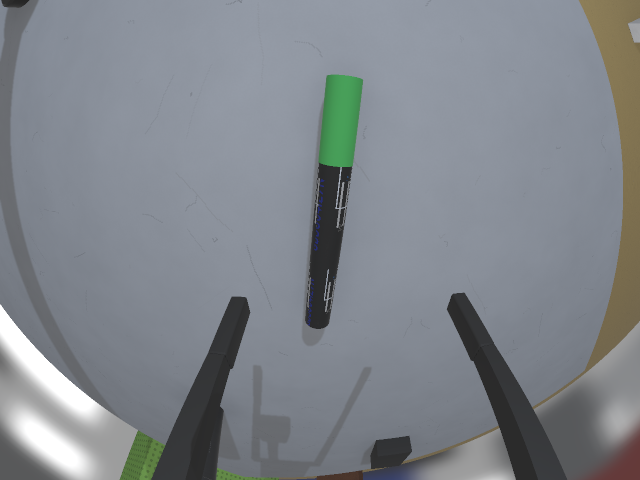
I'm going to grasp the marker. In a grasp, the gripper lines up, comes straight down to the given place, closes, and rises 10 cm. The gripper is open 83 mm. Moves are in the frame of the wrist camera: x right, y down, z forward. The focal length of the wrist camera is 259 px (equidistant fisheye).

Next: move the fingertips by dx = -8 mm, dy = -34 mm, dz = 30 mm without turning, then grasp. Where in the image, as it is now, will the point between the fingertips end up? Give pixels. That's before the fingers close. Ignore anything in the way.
(328, 223)

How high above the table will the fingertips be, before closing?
10 mm

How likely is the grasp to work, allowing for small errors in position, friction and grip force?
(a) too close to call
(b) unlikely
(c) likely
a

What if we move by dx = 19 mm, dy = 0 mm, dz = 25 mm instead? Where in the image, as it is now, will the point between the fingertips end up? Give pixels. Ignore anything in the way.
(383, 292)
